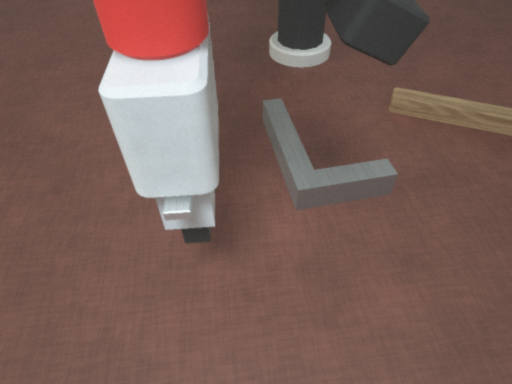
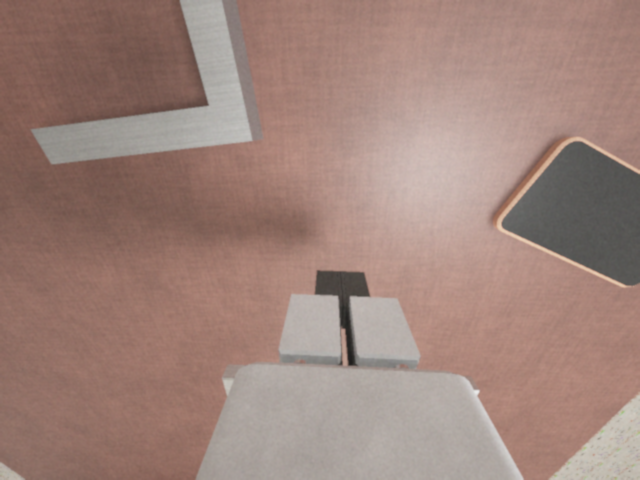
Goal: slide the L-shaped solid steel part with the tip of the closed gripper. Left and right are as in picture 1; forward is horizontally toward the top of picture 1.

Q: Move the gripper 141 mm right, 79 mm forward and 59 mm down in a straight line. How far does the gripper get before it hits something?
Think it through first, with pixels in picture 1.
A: Path of the gripper's tip: (198, 224) to (365, 194)
Height above the table: 63 mm to 5 mm
After 112 mm, a finger hits the L-shaped solid steel part at (306, 188).
Answer: About 112 mm
